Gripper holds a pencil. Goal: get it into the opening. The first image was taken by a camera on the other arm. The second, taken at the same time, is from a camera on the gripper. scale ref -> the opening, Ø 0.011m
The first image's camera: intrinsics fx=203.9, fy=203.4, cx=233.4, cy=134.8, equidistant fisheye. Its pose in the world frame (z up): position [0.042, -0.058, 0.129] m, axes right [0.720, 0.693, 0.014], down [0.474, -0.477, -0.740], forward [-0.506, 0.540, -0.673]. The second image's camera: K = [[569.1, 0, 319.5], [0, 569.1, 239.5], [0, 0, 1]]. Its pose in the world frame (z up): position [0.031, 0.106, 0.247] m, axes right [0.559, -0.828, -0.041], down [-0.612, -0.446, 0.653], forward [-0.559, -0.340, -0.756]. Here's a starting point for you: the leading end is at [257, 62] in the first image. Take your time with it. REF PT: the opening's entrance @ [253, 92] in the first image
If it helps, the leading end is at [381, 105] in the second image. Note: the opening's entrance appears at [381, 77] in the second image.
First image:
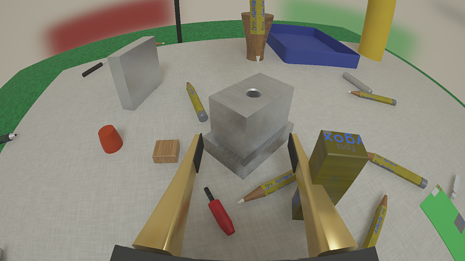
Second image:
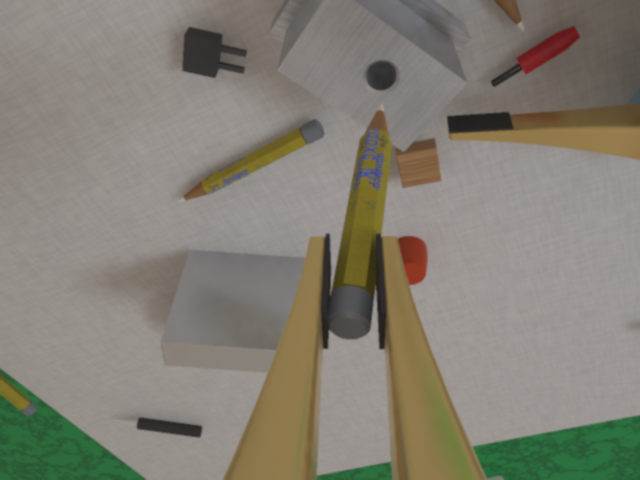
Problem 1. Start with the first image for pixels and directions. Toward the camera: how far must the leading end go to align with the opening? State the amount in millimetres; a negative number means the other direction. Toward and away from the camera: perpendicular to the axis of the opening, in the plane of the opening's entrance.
1
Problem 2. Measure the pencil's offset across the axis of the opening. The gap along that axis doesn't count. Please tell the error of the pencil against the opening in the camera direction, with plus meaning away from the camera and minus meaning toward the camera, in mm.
+1 mm
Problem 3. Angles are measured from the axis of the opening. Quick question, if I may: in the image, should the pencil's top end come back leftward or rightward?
It should come back 4° rightward.
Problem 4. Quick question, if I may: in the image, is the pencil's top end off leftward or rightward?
It is off 4° leftward.
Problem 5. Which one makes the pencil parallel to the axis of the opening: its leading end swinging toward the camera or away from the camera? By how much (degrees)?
Away, 7°
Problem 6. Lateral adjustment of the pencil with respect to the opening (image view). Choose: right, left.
Left
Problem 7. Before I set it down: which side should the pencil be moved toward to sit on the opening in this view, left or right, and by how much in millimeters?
Left, 1 millimeter
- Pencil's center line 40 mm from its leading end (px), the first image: [257, 3]
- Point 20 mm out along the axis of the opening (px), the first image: [255, 67]
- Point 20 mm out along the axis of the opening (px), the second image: [383, 104]
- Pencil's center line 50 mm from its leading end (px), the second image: [365, 207]
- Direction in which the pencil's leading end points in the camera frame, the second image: [0.16, -0.70, 0.69]
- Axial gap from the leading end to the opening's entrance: 24 mm
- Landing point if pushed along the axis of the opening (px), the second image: [378, 74]
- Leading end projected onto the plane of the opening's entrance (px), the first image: [255, 92]
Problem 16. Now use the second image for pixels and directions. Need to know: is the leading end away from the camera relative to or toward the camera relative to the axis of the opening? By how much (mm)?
Toward, 1 mm
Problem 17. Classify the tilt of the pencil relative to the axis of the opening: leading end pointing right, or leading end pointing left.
Right
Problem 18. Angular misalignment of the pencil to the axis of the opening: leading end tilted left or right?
Right
